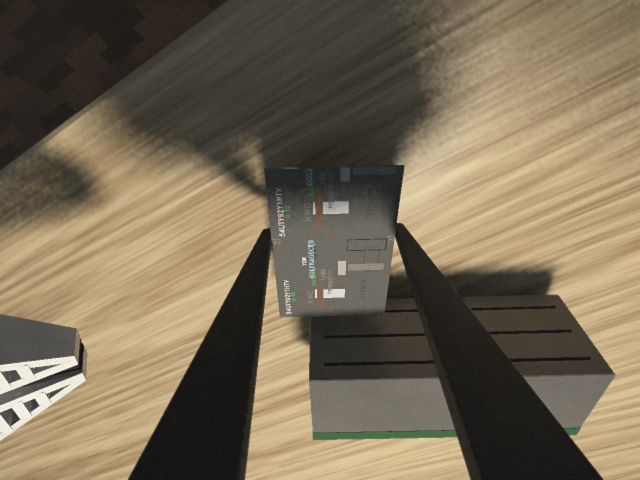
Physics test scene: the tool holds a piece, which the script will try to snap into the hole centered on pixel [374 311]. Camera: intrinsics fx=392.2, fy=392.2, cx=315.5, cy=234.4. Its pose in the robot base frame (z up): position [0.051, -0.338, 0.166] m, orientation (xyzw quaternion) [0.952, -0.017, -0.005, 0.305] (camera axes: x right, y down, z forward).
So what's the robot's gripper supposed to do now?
Swing the piece's rear end 2 deg away from the viewer, pivoting on its leading end. Shift the piece 22.1 mm to the right and 9.3 mm away from the viewer. Then slide it straight in.
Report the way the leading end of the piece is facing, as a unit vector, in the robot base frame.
[-0.02, -1.00, -0.04]
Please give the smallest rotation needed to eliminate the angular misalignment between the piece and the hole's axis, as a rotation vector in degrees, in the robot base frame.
[-2, 0, 1]
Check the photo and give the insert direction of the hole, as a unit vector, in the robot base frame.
[0.00, -1.00, 0.00]
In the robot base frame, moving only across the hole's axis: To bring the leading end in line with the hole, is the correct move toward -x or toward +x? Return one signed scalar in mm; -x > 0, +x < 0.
-22.9
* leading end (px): [332, 315]
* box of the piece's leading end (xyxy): [282, 313, 381, 317]
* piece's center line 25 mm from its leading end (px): [332, 280]
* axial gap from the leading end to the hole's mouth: 5.2 mm
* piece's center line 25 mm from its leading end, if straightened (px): [331, 279]
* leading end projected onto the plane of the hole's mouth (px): [332, 322]
